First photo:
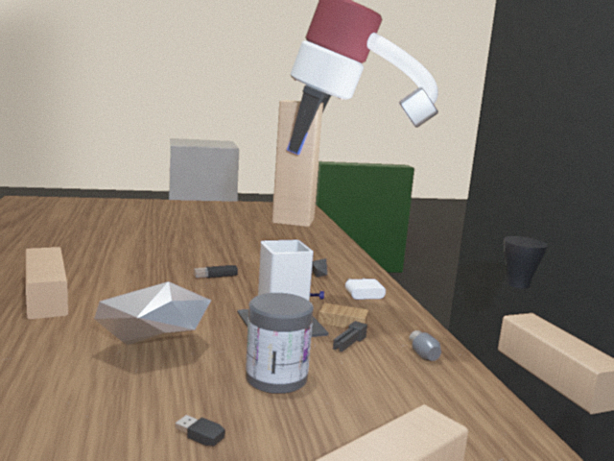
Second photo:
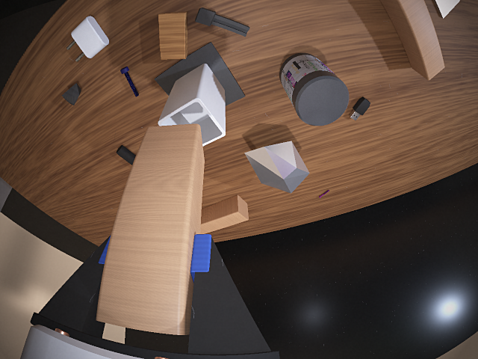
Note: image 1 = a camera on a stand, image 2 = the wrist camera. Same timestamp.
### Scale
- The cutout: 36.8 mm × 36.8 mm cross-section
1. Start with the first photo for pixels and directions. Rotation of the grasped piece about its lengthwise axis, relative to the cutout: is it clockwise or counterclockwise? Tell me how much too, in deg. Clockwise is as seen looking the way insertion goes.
clockwise, 30 degrees

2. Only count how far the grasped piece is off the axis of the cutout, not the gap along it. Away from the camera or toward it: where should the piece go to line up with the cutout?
Toward it

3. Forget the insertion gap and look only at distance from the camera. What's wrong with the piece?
Too far from the camera.
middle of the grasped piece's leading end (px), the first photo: (293, 220)
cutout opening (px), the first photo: (286, 246)
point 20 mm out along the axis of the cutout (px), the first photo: (287, 226)
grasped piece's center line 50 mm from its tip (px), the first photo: (297, 169)
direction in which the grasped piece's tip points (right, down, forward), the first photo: [-0.07, 0.96, 0.25]
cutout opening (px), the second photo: (191, 128)
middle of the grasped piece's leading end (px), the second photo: (176, 146)
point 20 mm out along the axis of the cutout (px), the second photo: (188, 144)
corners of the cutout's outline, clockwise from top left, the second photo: (159, 123), (197, 100), (223, 134), (187, 151)
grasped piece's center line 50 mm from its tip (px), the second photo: (164, 207)
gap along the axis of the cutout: 25.5 mm
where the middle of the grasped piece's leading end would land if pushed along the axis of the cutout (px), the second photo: (181, 125)
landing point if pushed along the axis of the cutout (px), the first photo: (291, 244)

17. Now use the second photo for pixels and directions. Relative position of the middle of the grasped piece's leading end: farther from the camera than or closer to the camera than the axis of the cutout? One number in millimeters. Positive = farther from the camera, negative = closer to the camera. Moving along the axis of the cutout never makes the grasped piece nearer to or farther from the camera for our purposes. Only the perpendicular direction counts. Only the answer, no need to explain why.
-1.6

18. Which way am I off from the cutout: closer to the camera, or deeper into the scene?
Closer to the camera.
